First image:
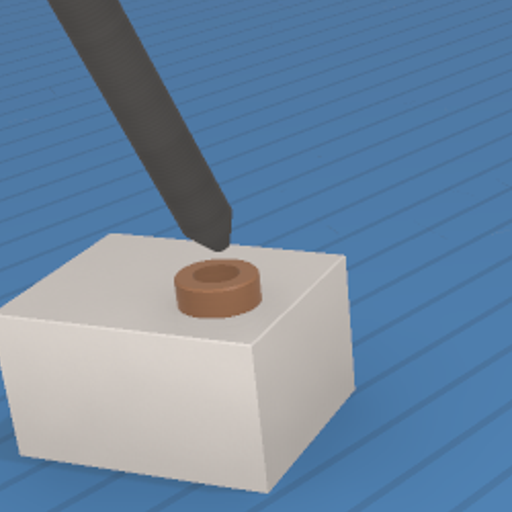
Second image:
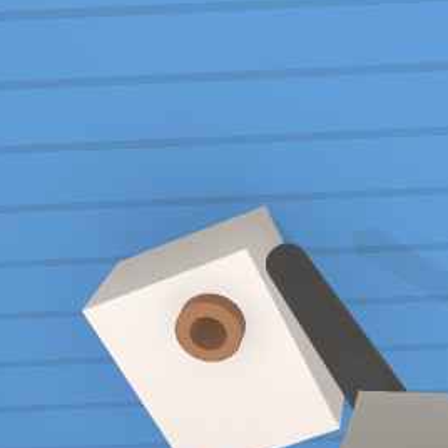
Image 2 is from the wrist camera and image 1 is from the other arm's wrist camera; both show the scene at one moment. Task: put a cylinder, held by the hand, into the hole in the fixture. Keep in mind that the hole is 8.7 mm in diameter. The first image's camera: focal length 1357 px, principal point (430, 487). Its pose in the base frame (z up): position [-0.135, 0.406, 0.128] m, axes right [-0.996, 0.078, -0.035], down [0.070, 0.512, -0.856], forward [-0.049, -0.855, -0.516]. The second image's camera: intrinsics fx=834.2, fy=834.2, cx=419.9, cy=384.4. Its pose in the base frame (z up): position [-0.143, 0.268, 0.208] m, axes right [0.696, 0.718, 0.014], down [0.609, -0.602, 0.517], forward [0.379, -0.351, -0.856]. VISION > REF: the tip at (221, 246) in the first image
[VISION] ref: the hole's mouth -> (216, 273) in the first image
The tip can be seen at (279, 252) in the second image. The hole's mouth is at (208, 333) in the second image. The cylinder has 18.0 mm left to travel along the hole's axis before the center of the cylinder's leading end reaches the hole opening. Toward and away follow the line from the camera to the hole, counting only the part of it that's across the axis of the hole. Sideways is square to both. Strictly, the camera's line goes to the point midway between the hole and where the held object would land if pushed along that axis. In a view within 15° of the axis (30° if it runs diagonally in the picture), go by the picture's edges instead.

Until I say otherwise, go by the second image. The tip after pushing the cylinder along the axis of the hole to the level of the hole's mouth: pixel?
(290, 220)
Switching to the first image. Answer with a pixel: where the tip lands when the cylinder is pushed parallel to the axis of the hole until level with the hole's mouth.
(234, 352)
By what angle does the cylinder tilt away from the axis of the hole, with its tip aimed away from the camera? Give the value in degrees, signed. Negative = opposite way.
13
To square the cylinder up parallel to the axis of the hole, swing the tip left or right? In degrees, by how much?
Left, 20°
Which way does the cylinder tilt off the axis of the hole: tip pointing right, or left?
Right
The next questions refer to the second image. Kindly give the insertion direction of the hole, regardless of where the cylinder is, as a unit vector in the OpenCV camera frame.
[-0.01, -0.52, 0.86]
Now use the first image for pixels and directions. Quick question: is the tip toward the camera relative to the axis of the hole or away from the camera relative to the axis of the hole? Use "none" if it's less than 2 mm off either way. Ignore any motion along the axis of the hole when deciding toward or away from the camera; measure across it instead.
Toward
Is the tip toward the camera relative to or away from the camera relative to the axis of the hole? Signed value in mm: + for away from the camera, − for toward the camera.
-34.5
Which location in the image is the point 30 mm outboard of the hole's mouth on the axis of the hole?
(195, 108)
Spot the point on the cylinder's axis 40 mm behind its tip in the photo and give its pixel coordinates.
(91, 15)
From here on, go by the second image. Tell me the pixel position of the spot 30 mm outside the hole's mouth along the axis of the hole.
(177, 402)
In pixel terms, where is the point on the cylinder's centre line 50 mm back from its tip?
(369, 385)
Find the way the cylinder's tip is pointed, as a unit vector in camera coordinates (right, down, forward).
[-0.40, -0.52, 0.75]
